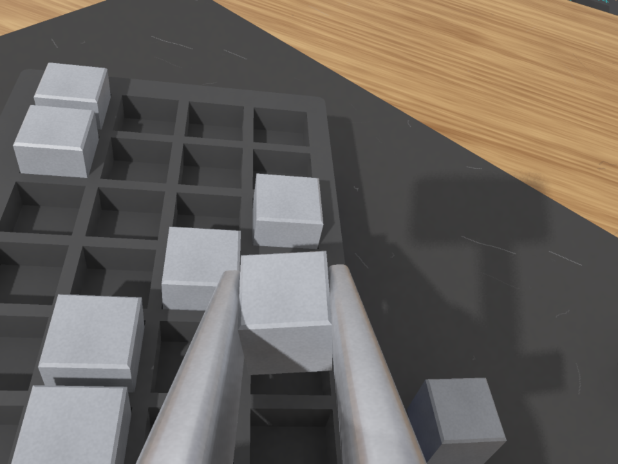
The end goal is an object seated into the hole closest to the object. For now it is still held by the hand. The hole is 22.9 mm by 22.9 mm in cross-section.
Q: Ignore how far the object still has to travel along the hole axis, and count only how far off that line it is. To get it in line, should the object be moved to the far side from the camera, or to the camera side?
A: To the far side from the camera, 0.8 mm.

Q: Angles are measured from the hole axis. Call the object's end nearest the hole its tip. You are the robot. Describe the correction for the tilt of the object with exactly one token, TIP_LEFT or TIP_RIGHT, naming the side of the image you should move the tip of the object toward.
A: TIP_LEFT

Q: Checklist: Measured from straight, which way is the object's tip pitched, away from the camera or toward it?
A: The tip is pitched 4° away from the camera.

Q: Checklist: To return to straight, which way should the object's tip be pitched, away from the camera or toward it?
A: The tip should be pitched 4° toward the camera.

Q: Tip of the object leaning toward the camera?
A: No

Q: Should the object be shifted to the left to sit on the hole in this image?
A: No

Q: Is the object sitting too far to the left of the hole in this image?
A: Yes

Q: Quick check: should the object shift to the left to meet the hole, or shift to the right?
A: It should shift to the right.
